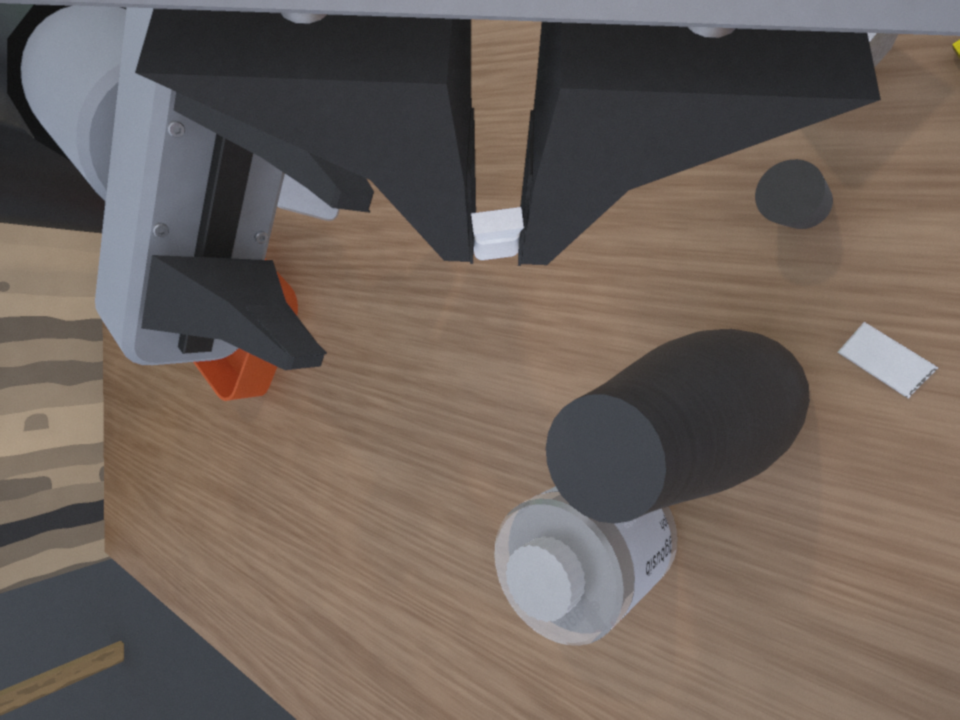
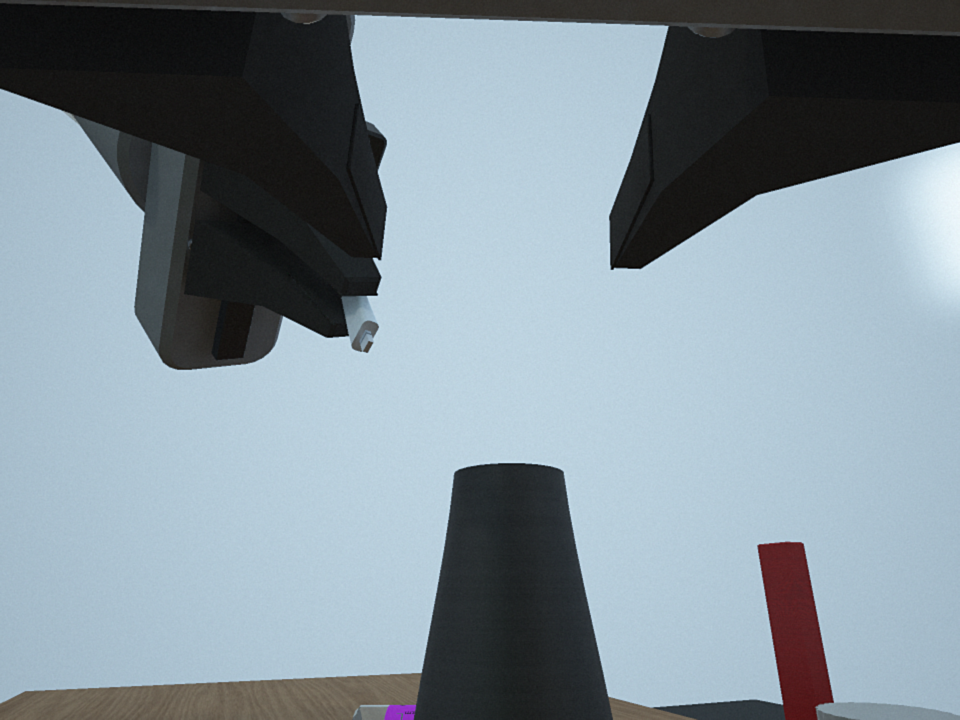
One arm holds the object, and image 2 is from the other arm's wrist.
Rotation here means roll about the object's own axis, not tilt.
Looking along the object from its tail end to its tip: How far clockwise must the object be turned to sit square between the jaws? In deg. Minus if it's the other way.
9.7

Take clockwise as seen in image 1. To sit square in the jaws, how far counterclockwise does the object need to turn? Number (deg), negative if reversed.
-9.7

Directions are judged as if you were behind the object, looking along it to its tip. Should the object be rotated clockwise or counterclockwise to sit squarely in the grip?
Clockwise
